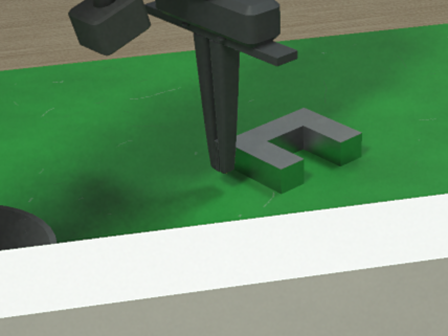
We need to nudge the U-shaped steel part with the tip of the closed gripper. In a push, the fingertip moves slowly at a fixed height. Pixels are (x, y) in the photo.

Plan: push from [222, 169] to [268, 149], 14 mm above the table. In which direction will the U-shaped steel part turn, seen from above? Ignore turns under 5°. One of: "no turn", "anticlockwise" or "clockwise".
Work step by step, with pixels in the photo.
In the photo, it goes mostly right.
The center of mass is at [289, 147]. Projected to the push's height, it's at [288, 140].
The push's line passes through the center of mass.
Pushing right, through the center of mass, slides it with almost no turn.
Answer: no turn
